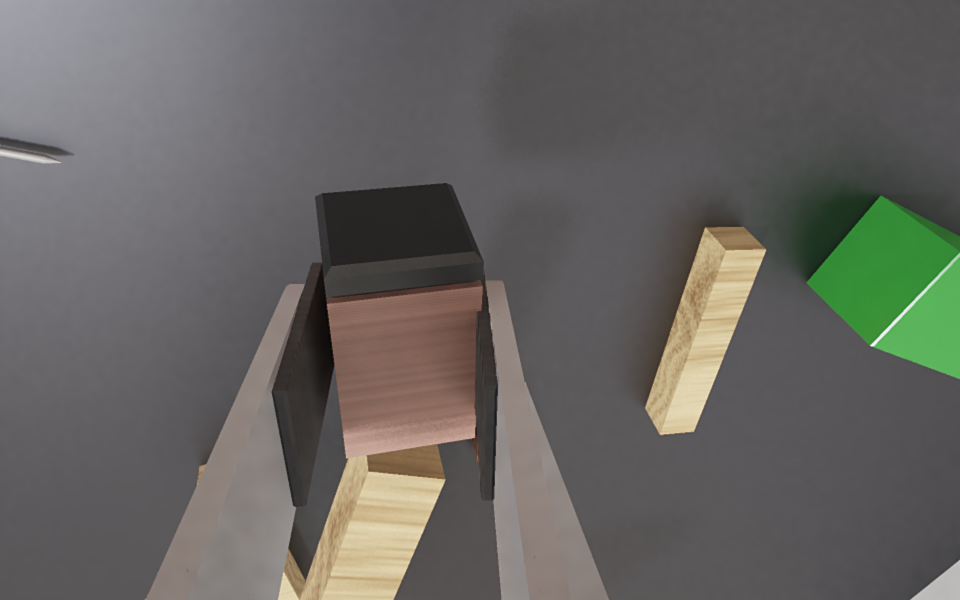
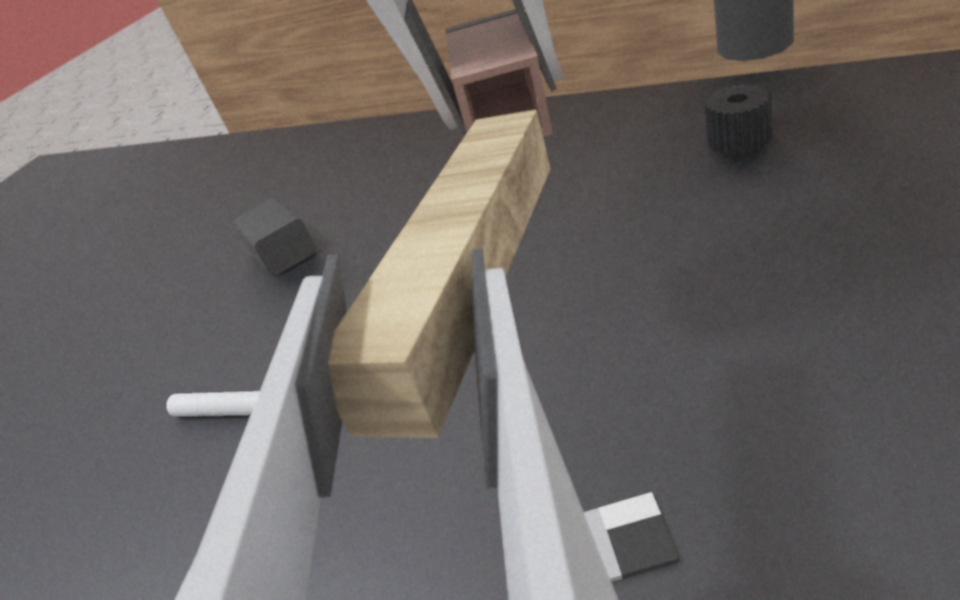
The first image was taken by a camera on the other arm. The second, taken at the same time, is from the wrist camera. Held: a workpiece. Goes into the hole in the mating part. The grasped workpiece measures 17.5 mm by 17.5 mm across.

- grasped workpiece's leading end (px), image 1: (402,447)
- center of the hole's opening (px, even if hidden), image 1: (402,401)
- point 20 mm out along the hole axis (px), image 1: (404,462)
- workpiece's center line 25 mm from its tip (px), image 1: (373,524)
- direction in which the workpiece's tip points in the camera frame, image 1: [0.34, -0.84, -0.43]
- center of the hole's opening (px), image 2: (503,107)
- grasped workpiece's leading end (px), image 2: (513,144)
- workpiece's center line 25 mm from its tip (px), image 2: (490,187)
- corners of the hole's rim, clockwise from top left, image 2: (462,85), (530,66), (542,128), (479,145)
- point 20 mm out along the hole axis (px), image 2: (511,138)
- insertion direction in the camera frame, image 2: [-0.09, -0.64, 0.77]
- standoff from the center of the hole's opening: 18 mm
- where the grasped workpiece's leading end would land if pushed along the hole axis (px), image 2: (505,116)
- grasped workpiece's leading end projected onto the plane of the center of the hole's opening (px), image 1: (400,391)
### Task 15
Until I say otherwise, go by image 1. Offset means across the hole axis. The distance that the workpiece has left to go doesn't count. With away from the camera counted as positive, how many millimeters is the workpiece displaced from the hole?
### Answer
3 mm
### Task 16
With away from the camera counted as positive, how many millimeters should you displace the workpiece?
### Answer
-3 mm
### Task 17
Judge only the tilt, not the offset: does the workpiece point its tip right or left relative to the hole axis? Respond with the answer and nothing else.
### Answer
right
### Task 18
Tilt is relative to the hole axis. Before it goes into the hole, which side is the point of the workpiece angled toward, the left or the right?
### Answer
It's angled toward the right.
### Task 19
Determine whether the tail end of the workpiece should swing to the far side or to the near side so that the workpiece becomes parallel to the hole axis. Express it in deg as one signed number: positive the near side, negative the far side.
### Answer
-9
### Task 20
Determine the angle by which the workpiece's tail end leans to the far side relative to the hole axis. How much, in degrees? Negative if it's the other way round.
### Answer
-9
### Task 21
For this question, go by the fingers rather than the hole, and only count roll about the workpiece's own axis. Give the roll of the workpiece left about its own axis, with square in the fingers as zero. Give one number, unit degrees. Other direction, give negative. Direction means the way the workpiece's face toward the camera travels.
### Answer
16
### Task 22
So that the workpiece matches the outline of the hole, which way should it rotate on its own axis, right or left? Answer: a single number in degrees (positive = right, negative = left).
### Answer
3
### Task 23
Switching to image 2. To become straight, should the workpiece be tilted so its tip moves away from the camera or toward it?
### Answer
It should be tilted so its tip moves toward the camera.
